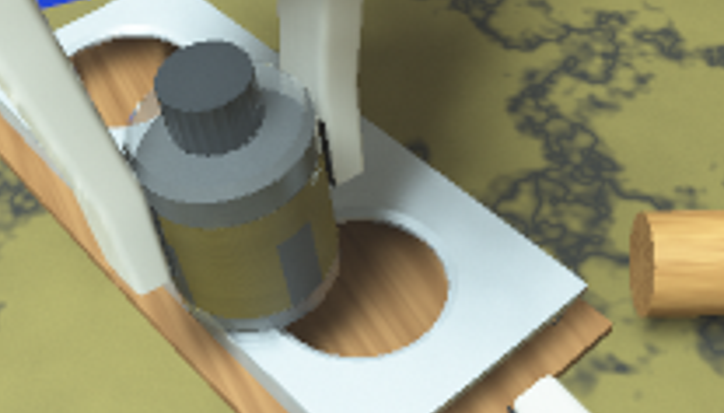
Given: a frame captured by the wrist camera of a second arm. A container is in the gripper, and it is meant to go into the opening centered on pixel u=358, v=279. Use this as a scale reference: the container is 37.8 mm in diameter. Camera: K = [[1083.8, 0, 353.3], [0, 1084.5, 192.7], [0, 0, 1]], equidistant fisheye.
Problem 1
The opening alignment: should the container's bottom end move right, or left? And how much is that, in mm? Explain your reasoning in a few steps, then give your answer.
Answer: Lower end at (257, 265), opening at (358, 279)
Gap along the axis ≈ 3.4 mm
Pushed straight in, it lands at (259, 275)
Its miss has a component of 98.4 px left
Scale that way ≈ 4.44 px/mm
Offset = 98.4 / 4.44 = 22.2 mm
Answer: 22.2 mm right
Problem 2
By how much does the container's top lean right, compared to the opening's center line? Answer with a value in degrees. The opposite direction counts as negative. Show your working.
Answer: Lower end at (257, 265)
50 mm back along its center line: (213, 110)
If it were straight, that would be at (236, 97)
The difference has a component of 23.9 px left
At about 5.24 px/mm, that's 23.9 / 5.24 = 4.6 mm
Its top leans asin(4.6 / 50) = 5° that way, so its lower end points right
Answer: -5
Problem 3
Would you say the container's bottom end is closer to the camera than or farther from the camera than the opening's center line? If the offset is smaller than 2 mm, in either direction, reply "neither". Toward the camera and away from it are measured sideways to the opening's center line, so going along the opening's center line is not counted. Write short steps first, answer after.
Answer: Lower end at (257, 265), opening at (358, 279)
Gap along the axis ≈ 3.4 mm
Pushed straight in, it lands at (259, 275)
Its miss has a component of 11.4 px farther from the camera
Scale that way ≈ 3.43 px/mm
Offset = 11.4 / 3.43 = 3.3 mm
Answer: farther
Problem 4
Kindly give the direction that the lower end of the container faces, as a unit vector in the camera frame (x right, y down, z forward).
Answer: [0.10, 0.64, 0.76]
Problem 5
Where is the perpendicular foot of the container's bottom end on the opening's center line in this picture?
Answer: (357, 269)
